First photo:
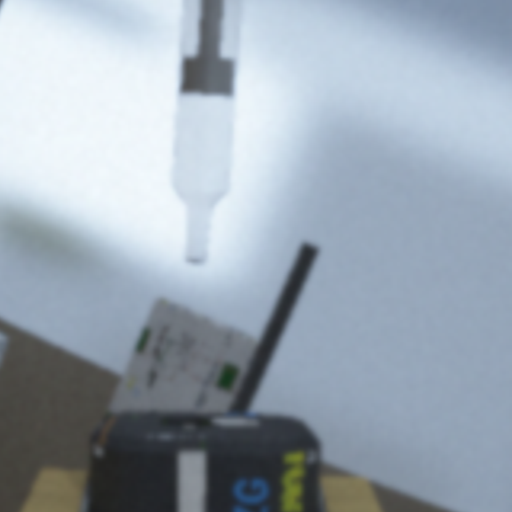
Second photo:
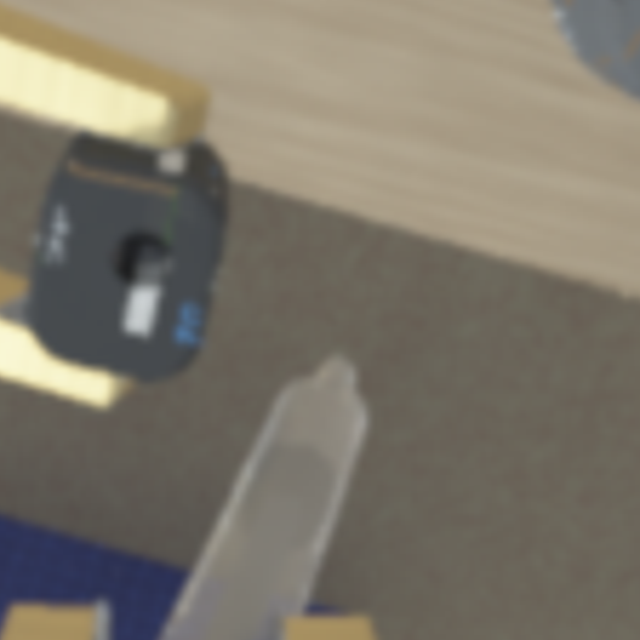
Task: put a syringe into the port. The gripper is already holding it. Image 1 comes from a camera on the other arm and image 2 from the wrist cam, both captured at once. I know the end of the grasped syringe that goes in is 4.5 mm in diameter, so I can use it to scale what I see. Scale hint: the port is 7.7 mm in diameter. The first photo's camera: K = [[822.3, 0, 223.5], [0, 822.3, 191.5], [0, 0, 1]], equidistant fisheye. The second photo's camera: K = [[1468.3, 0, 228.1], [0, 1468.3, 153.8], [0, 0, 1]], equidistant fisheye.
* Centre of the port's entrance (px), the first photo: [186, 421]
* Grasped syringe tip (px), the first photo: [195, 261]
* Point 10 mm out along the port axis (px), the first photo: [188, 348]
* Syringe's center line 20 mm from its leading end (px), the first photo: [203, 138]
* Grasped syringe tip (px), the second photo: [339, 371]
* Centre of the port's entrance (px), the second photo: [142, 260]
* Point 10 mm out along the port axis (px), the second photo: [136, 288]
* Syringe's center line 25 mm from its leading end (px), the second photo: [298, 472]
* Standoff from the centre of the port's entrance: 22.1 mm
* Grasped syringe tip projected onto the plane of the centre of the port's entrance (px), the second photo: [330, 300]
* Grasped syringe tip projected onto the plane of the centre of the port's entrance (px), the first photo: [192, 396]

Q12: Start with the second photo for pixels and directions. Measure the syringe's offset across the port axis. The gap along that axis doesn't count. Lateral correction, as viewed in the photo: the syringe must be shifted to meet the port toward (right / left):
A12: Left

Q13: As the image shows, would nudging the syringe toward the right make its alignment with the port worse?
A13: Yes

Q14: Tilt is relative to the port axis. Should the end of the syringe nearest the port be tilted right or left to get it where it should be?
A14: left

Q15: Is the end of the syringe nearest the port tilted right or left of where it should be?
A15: right

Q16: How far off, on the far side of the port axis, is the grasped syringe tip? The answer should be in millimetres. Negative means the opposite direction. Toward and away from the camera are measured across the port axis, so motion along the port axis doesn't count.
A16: 4.5

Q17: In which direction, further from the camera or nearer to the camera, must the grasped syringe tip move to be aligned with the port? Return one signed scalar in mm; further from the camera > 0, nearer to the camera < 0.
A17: -4.5

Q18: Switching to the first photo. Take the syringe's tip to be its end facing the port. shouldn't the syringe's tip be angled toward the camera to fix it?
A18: yes

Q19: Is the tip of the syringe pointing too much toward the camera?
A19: No
